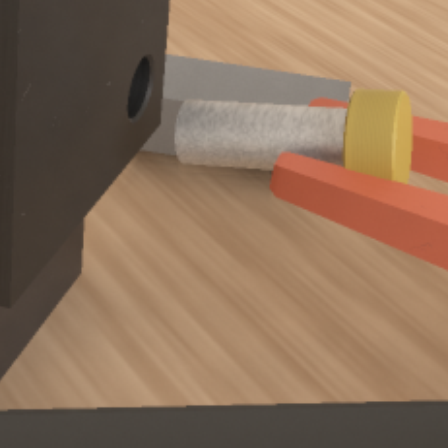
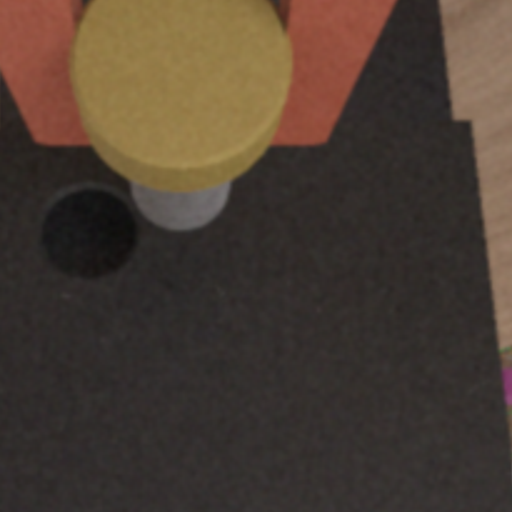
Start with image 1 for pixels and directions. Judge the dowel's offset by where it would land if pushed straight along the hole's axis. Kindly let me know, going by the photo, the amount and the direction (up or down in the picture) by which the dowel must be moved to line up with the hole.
Up, 6.1 mm
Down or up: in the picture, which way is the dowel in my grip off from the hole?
down
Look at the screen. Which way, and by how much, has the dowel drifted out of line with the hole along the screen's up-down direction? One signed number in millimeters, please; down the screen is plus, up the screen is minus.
+6.1 mm
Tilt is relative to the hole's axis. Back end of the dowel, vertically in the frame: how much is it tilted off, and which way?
9.0°, up
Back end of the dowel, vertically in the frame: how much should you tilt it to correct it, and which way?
9.0°, down
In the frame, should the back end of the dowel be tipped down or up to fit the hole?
down
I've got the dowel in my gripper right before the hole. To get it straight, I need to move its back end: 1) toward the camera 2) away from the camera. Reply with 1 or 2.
2
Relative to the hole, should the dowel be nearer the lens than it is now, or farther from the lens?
Farther
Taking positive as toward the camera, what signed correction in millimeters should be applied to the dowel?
-10.5 mm
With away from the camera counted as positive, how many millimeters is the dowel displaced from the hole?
-10.5 mm
